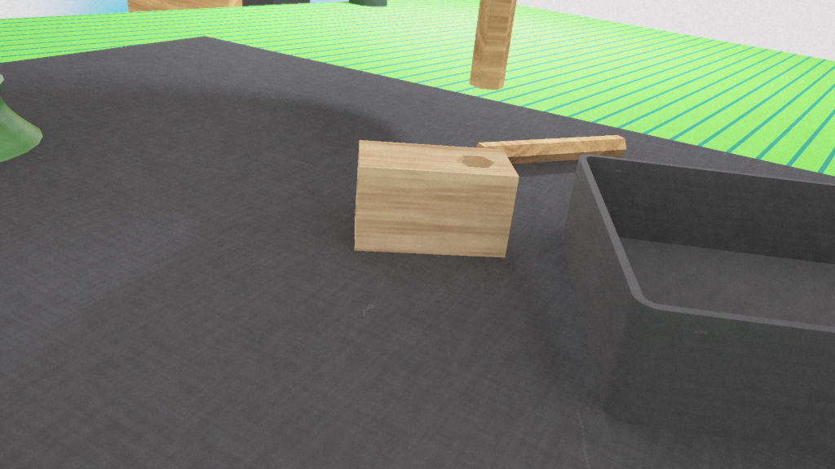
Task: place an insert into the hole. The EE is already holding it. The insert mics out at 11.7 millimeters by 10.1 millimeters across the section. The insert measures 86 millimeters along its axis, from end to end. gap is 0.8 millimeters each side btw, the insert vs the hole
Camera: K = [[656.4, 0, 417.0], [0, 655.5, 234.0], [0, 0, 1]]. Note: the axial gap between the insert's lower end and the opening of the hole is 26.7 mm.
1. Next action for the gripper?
It's lined up and straight, so slide it straight in.
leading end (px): [486, 85]
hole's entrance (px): [475, 161]
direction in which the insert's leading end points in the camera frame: [-0.09, 0.89, 0.44]
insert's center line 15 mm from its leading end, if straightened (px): [492, 39]
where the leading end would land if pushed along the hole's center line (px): [475, 161]
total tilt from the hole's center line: 0.0°
